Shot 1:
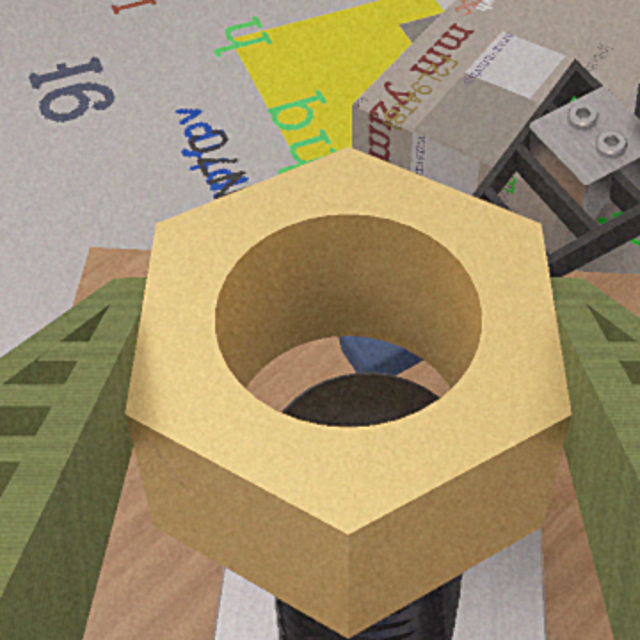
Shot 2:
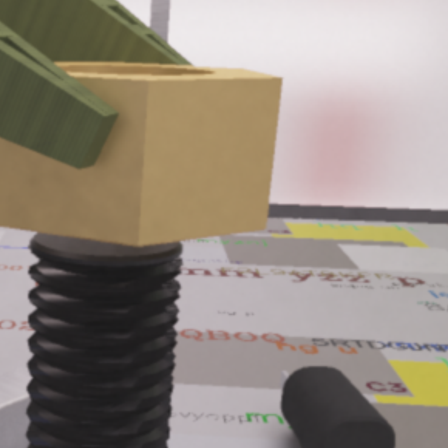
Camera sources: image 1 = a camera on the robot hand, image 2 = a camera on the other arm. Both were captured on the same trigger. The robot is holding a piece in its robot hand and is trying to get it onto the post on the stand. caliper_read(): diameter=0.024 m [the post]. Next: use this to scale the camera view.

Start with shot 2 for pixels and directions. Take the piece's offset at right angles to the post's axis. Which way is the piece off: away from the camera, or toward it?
away
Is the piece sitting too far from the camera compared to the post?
Yes
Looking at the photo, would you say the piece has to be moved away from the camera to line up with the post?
No
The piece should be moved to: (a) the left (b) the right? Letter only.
a
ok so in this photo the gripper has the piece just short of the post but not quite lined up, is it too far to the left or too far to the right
too far to the right
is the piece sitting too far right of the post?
yes
